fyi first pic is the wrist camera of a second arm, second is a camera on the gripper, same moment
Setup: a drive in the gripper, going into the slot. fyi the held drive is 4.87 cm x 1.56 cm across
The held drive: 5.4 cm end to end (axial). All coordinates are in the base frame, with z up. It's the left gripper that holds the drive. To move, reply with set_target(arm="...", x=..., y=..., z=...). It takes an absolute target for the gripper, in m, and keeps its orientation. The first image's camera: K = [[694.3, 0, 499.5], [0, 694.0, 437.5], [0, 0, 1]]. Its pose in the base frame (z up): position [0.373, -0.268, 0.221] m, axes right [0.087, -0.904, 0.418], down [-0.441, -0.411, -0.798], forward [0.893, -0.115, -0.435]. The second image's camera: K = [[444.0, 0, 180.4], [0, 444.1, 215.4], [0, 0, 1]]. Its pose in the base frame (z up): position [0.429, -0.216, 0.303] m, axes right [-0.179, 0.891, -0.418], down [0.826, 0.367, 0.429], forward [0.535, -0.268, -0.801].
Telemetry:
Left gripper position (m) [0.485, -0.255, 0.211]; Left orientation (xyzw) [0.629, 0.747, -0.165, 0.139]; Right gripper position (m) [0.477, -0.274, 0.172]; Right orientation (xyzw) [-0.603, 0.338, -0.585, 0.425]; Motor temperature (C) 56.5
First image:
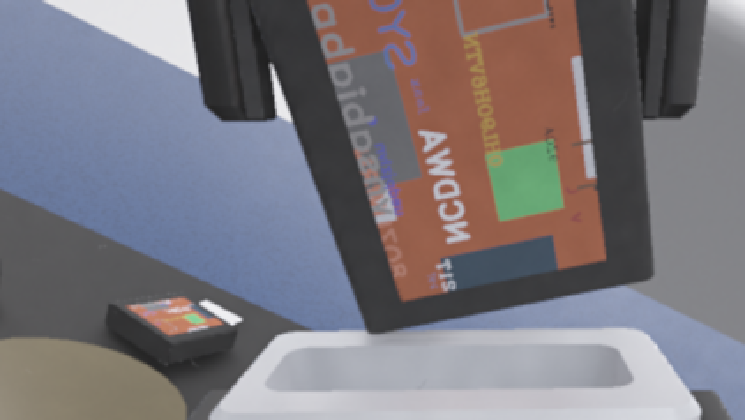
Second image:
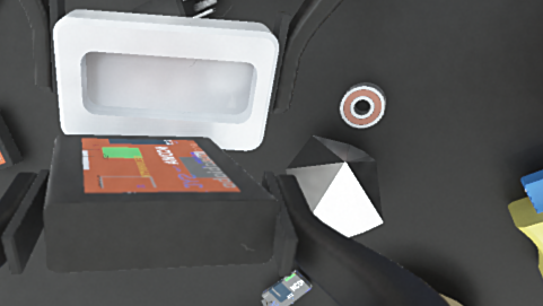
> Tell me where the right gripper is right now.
[0.477, -0.274, 0.172]

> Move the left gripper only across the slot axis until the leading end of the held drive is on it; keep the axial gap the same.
set_target(arm="left", x=0.463, y=-0.249, z=0.208)
